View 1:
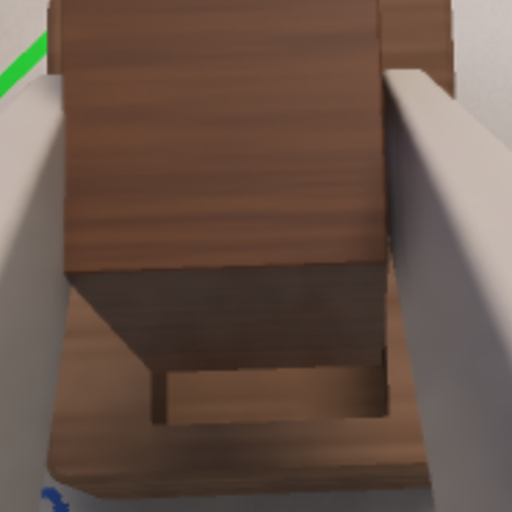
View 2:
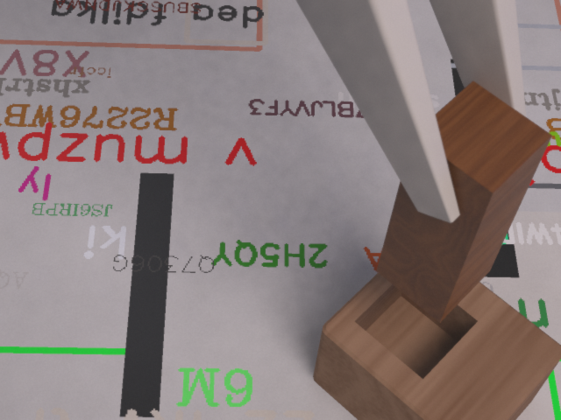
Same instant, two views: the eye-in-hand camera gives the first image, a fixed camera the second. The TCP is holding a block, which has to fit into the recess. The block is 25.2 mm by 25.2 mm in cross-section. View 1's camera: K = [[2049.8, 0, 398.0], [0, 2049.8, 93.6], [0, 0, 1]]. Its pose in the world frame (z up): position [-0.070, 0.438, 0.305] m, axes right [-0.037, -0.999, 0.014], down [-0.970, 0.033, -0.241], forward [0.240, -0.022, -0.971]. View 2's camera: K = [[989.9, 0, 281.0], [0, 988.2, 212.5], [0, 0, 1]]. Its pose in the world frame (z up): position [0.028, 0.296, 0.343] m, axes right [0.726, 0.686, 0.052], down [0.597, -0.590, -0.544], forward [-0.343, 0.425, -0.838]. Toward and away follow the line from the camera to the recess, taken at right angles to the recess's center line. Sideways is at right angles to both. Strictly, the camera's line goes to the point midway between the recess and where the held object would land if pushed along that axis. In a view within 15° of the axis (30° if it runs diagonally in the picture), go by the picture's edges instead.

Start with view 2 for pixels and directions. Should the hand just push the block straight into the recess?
Yes. It's lined up and straight, so slide it straight in.
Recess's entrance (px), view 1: [267, 303]
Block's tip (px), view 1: [264, 256]
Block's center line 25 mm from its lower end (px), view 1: [252, 215]
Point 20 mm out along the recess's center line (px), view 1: [259, 279]
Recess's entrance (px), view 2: [416, 321]
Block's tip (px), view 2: [433, 271]
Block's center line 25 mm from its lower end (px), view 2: [448, 229]
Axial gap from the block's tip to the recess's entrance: 36.3 mm
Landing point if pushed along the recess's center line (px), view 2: [414, 323]
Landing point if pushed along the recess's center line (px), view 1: [278, 302]
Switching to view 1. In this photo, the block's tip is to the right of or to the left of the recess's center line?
Right
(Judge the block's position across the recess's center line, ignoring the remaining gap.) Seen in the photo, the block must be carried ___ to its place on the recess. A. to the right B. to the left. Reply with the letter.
B
